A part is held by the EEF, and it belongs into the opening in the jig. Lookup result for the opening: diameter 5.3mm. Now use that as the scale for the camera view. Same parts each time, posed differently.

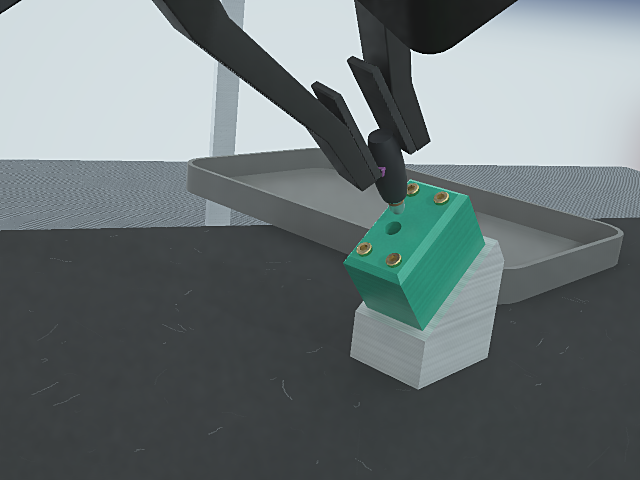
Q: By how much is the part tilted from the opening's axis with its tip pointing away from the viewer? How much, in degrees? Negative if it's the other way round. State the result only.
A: -3
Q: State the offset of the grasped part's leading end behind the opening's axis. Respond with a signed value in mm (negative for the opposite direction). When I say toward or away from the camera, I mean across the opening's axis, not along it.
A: 2.4
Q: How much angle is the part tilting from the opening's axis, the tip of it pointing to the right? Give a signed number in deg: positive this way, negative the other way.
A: -8
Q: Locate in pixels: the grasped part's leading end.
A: (398, 211)

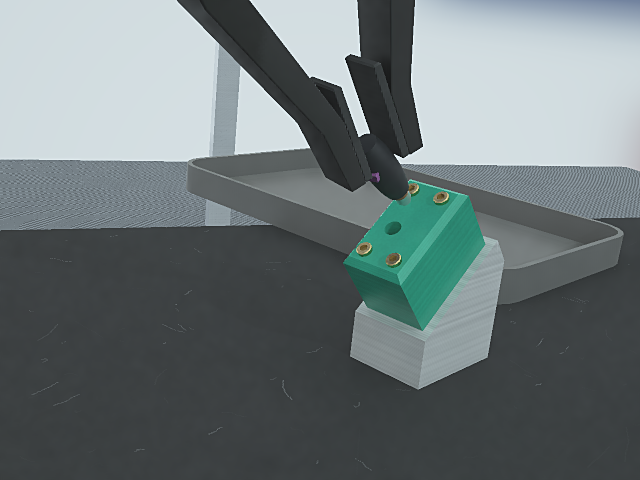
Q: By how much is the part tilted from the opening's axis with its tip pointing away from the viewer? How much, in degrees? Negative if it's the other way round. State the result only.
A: 4
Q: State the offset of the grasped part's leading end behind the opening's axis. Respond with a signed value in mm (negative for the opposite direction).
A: 2.1
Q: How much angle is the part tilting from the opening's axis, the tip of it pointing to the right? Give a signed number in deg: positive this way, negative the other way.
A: 9
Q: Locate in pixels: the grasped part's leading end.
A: (405, 201)

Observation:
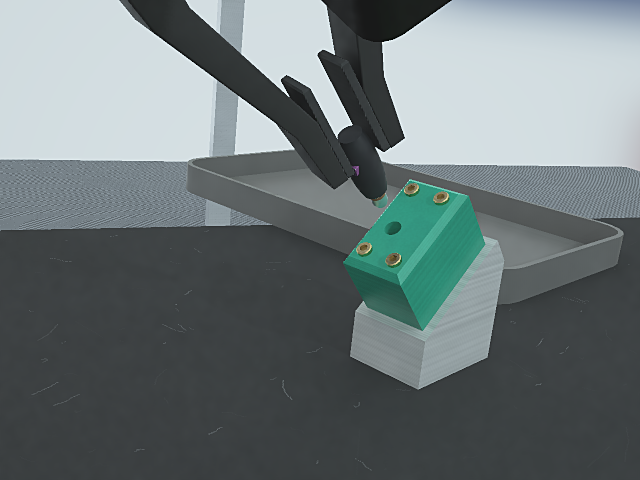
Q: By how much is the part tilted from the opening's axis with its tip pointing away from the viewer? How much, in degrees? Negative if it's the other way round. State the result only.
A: 0
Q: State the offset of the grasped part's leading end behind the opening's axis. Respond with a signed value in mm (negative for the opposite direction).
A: 0.0
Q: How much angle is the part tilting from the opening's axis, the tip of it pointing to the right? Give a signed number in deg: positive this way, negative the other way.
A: 0
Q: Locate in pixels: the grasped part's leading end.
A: (381, 203)
